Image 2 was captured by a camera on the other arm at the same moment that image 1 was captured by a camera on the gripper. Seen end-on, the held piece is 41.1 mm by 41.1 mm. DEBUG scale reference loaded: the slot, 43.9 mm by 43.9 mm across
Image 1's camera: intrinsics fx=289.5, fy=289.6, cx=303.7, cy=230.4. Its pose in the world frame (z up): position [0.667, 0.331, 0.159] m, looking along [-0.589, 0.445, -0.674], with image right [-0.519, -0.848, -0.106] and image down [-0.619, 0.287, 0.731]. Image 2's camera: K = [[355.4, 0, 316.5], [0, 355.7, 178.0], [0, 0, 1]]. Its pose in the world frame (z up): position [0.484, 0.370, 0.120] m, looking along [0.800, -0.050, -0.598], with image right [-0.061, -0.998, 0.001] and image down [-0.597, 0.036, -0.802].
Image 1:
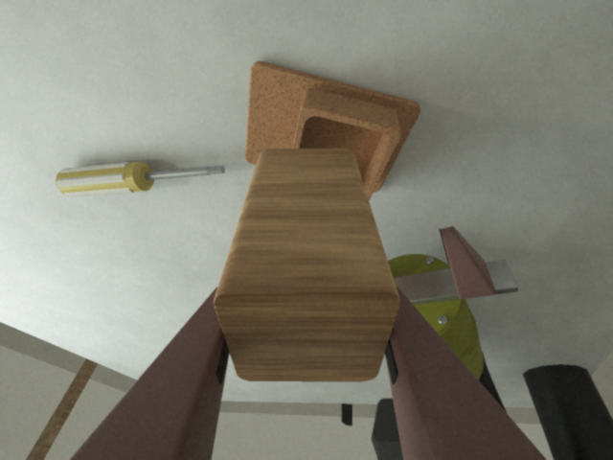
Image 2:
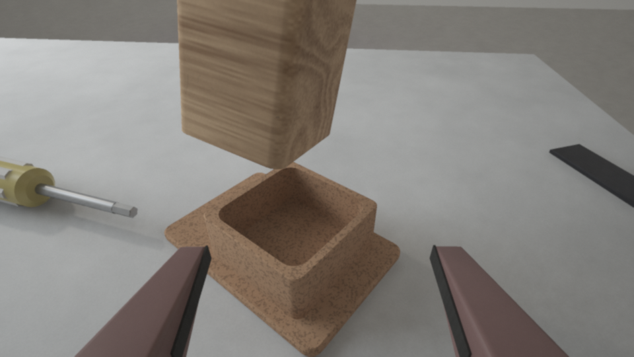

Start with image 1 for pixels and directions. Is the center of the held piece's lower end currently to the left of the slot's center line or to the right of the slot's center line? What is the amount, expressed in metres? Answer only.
left, 0.0140 m
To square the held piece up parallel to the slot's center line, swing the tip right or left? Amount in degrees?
right, 5°
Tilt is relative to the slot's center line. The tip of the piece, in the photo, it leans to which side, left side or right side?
left
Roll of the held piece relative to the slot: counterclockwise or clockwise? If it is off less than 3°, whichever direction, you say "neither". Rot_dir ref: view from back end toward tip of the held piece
counterclockwise
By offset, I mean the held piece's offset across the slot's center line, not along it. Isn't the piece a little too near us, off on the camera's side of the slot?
Yes
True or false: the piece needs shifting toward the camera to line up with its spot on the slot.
False
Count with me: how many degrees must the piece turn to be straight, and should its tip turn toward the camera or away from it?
9 degrees, toward the camera.
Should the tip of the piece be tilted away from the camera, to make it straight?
No
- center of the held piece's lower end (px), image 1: (306, 191)
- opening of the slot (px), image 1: (337, 162)
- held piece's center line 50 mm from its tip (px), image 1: (306, 269)
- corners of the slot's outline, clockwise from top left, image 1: (306, 113), (394, 135), (363, 201), (290, 184)
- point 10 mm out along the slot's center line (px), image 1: (337, 173)
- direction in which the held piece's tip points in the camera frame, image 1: [0.01, -0.62, 0.79]
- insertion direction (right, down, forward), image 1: [0.11, -0.73, 0.67]
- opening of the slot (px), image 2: (292, 208)
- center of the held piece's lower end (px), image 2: (260, 131)
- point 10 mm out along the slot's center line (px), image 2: (290, 188)
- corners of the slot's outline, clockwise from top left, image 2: (211, 213), (289, 164), (369, 204), (295, 272)
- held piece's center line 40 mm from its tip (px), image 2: (271, 12)
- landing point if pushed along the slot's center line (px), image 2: (267, 193)
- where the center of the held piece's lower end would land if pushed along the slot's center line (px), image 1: (312, 155)
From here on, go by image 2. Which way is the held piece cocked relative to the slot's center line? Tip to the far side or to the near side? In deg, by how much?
near side, 4°
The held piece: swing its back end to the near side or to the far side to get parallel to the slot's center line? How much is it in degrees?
near side, 4°
